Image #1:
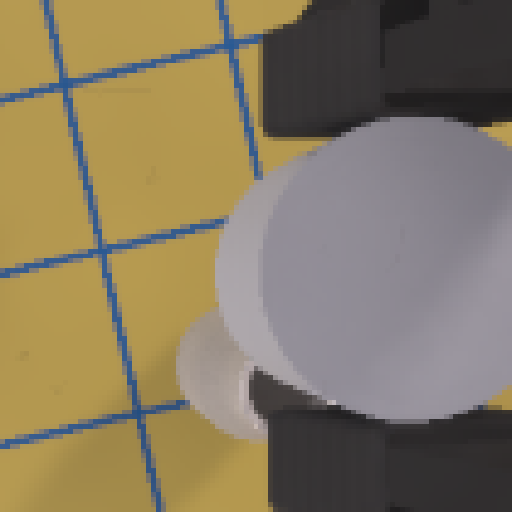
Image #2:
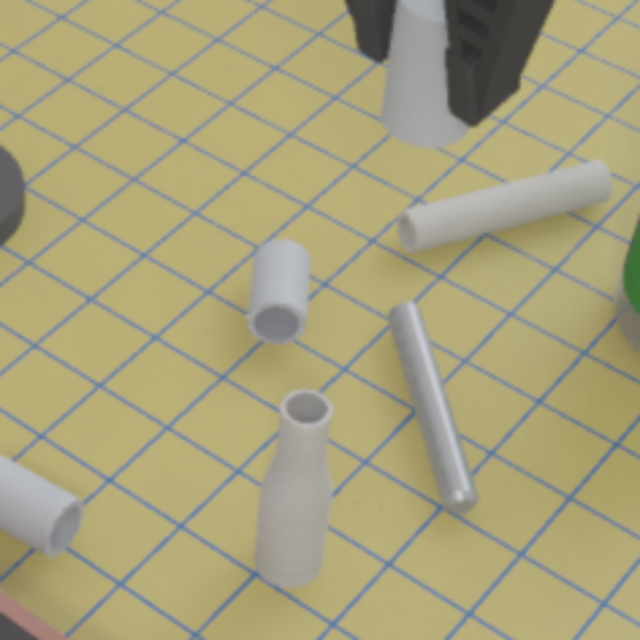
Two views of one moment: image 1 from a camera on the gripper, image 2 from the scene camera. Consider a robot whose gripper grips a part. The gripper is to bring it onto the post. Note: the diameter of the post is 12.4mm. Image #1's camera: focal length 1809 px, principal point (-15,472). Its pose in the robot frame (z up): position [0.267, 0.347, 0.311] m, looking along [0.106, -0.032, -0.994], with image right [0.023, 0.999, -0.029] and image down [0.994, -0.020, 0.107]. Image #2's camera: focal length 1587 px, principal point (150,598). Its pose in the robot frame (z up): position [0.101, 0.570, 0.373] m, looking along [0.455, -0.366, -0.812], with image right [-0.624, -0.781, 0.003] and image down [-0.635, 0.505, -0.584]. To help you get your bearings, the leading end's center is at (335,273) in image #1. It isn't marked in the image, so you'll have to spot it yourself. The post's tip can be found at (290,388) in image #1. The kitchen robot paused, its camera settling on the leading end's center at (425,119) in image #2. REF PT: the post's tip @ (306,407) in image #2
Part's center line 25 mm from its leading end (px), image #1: (405,270)
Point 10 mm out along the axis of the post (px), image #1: (302,393)
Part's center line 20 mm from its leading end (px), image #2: (441,29)
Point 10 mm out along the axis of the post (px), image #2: (310,379)
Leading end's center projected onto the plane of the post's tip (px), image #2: (372,424)
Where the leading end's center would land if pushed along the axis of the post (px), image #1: (216,275)

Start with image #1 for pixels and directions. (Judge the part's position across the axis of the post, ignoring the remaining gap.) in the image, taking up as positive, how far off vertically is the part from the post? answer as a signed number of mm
+14 mm

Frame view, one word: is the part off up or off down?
up

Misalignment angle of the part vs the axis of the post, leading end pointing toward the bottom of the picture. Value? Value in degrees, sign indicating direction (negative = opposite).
0
